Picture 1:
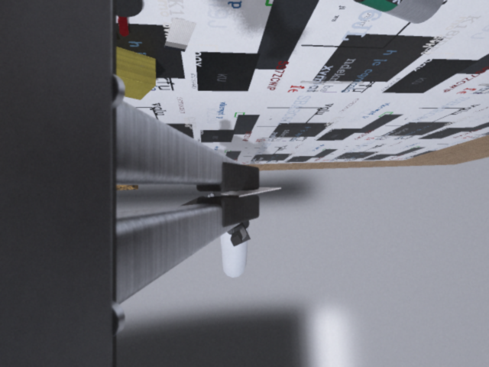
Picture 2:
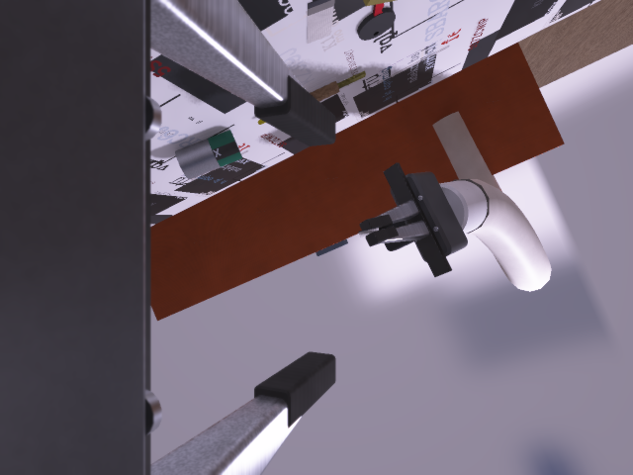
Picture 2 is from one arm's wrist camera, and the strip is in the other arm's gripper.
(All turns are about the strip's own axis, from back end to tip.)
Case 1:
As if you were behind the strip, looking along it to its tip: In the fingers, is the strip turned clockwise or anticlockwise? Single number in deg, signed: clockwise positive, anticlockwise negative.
-10.1

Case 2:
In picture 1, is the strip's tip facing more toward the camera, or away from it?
away

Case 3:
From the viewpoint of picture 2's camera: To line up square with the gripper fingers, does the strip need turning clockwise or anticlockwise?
anticlockwise
